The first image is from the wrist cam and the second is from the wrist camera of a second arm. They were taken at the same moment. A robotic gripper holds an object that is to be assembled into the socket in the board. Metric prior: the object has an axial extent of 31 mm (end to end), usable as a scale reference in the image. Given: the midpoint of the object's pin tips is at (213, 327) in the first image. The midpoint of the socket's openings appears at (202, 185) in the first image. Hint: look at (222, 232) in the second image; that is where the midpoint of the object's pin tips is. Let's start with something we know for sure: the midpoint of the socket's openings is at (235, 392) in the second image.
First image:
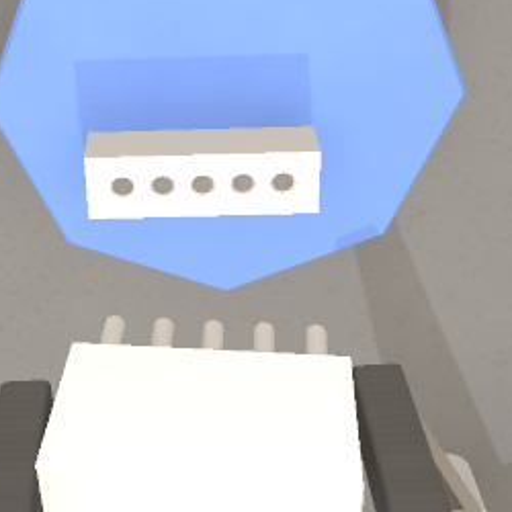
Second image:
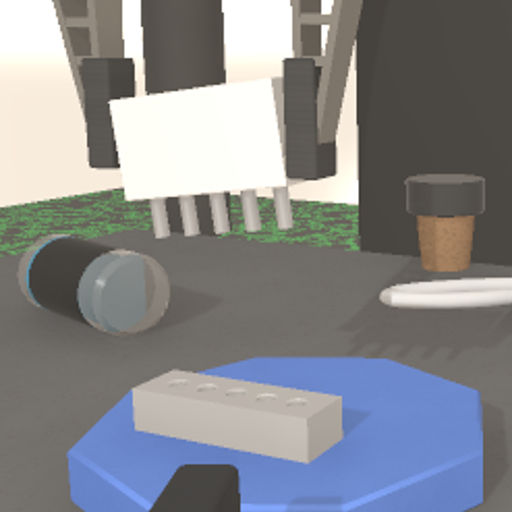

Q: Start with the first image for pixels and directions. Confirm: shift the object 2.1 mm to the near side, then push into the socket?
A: No. Swing the object's tail end 7.4° right, pivoting on its leading end. Then make that move, and slide it straight in.
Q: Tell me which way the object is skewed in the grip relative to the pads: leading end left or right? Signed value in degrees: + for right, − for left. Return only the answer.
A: 7.4
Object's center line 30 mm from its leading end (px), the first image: (196, 498)
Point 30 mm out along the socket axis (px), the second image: (229, 261)
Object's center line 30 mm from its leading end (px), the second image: (200, 92)
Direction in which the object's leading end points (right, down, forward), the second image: [0.12, 0.98, 0.14]
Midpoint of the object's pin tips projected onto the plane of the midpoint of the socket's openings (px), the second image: (230, 395)
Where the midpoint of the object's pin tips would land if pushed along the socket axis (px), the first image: (203, 194)
